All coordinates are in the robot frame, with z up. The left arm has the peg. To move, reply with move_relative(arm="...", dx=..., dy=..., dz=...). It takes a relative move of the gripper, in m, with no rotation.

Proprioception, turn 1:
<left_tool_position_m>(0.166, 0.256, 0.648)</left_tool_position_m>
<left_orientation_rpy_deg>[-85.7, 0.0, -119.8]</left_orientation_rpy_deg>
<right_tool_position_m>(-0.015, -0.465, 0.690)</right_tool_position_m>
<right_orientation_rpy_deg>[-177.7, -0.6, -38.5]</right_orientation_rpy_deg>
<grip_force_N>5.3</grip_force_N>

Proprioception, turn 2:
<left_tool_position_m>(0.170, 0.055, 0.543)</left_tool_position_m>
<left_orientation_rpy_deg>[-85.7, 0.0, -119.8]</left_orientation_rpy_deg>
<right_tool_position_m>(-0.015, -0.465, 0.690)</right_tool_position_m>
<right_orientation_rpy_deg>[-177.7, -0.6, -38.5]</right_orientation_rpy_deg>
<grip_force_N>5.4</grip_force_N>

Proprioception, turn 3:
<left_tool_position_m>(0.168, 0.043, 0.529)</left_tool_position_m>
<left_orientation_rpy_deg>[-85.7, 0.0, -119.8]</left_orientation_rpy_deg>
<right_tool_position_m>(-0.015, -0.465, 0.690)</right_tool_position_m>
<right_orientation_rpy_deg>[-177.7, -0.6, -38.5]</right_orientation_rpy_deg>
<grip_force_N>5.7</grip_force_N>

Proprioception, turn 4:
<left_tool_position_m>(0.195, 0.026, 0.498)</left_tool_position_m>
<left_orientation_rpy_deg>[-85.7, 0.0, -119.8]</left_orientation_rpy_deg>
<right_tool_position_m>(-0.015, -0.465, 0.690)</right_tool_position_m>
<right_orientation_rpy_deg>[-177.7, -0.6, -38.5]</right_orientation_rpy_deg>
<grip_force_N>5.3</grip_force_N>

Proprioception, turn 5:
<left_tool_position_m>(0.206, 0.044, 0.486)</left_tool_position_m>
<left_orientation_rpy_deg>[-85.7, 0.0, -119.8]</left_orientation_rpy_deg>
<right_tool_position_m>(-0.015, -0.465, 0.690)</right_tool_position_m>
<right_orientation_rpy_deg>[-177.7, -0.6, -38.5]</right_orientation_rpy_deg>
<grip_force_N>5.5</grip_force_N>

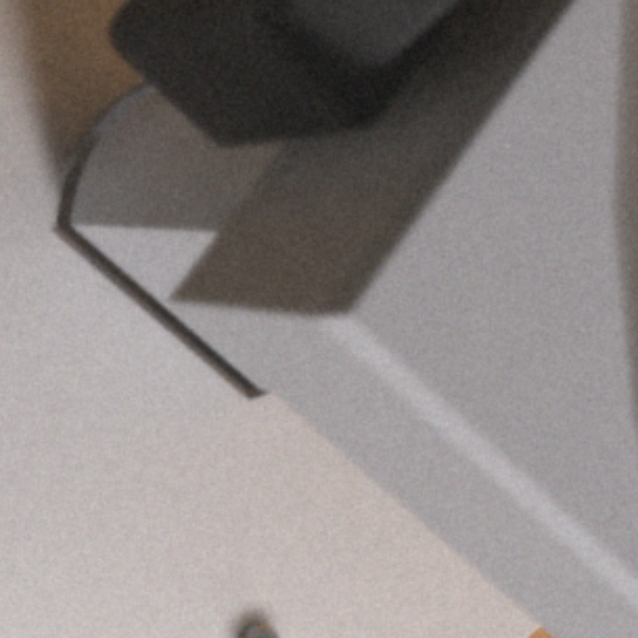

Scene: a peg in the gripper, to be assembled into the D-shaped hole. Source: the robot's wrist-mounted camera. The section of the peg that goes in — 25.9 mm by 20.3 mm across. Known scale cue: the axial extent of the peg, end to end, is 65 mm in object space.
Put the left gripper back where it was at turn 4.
move_relative(arm="left", dx=-0.011, dy=-0.018, dz=0.012)
